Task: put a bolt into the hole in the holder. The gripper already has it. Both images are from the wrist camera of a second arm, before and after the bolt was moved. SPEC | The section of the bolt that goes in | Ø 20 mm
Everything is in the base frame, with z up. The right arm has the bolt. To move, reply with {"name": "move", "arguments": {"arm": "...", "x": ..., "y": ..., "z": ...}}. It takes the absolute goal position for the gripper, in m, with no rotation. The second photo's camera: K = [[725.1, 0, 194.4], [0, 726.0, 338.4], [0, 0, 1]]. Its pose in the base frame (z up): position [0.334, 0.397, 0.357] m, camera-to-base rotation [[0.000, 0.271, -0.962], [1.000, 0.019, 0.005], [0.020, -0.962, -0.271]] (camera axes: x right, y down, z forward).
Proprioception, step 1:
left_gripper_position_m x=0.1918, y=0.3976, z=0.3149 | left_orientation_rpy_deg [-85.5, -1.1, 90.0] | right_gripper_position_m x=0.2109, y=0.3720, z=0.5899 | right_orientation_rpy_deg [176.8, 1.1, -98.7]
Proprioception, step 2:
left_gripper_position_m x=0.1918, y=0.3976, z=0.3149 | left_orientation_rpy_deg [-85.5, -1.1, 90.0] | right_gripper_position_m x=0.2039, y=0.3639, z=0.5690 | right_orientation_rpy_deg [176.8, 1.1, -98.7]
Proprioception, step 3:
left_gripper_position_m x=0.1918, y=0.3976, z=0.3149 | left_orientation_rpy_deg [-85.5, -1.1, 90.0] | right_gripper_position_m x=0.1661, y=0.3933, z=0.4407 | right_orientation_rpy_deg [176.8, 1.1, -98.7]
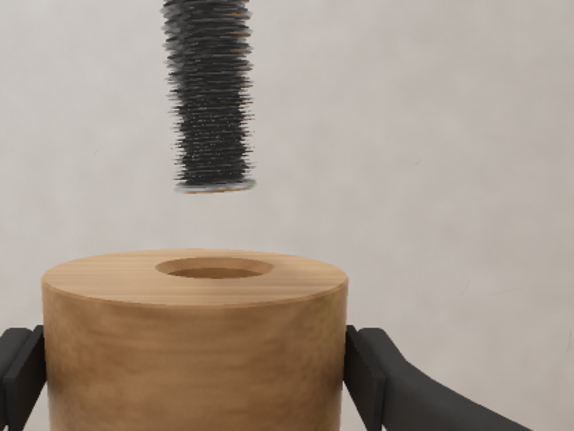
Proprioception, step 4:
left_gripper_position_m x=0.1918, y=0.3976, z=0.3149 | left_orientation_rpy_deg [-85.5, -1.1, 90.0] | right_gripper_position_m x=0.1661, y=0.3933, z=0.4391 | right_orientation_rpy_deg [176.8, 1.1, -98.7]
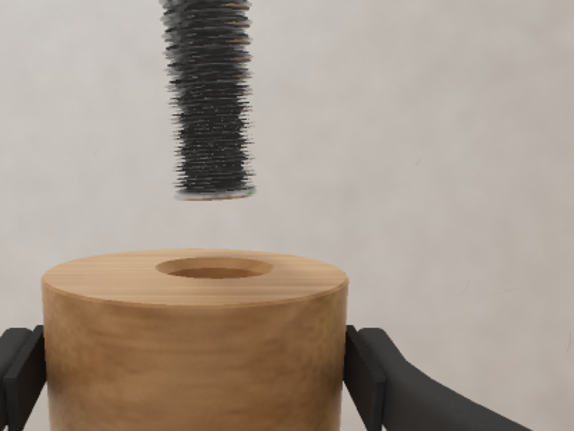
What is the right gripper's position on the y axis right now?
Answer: 0.3933

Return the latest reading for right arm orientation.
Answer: [176.8, 1.1, -98.7]

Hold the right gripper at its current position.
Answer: {"name": "move", "arguments": {"arm": "right", "x": 0.1661, "y": 0.3933, "z": 0.4391}}

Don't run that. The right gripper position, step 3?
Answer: x=0.1661, y=0.3933, z=0.4407
